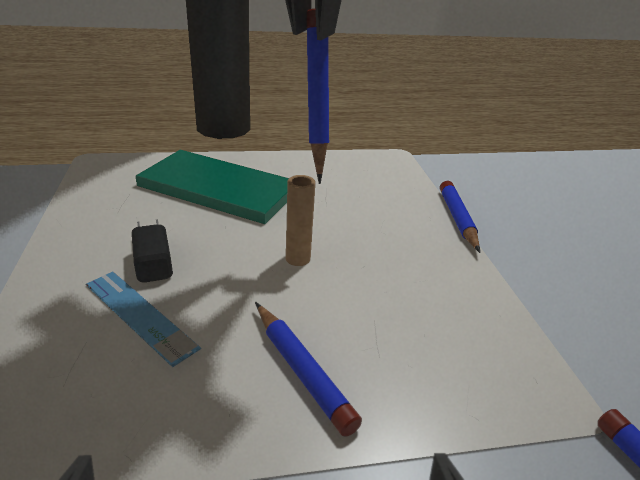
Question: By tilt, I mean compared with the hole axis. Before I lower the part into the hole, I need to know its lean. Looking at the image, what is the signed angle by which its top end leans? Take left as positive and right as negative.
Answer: 4.4°
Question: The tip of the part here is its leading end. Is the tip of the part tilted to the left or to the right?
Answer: The tip is tilted to the right.
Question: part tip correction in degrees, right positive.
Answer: -4.4
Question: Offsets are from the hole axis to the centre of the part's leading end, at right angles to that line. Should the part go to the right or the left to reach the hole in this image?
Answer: The left
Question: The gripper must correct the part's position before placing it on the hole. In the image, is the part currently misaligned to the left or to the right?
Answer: To the right
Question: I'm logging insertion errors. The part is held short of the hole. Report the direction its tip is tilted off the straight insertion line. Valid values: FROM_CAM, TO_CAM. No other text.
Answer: TO_CAM
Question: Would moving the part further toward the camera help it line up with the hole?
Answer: No
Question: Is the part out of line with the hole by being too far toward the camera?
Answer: Yes
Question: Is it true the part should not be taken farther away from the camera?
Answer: No
